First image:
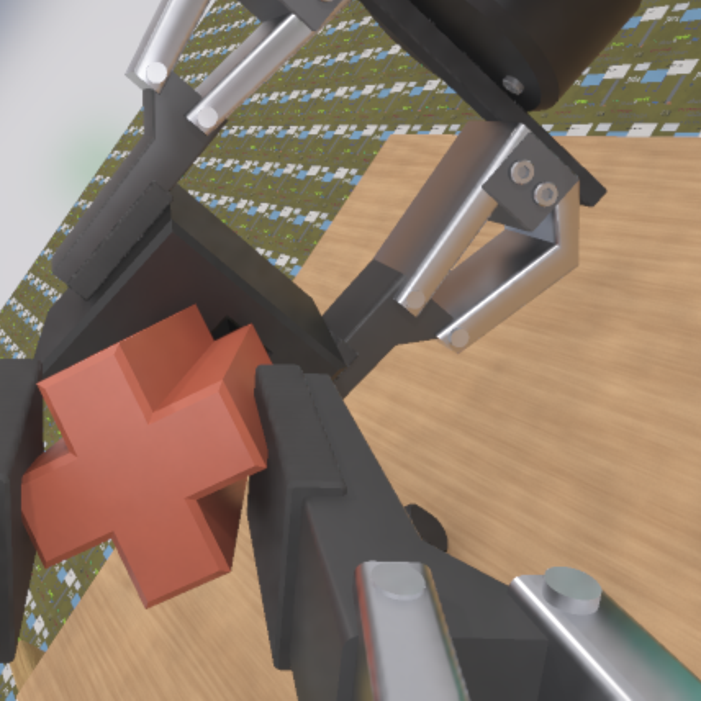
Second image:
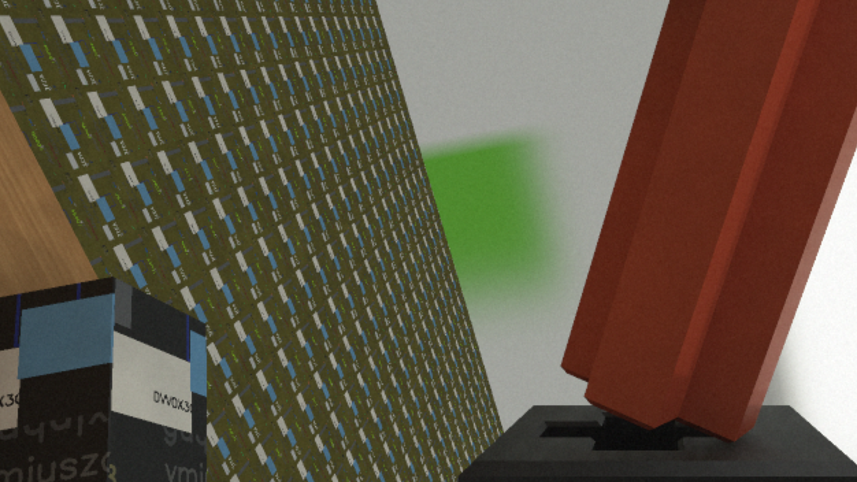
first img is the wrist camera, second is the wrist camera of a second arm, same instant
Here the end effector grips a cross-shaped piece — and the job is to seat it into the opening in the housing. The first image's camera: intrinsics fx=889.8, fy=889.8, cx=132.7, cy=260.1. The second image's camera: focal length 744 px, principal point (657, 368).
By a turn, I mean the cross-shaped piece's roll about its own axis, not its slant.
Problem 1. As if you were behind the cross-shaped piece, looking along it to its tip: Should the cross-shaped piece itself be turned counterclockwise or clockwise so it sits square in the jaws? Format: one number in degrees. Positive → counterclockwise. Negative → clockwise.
-28
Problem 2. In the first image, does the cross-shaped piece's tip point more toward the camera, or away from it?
Away
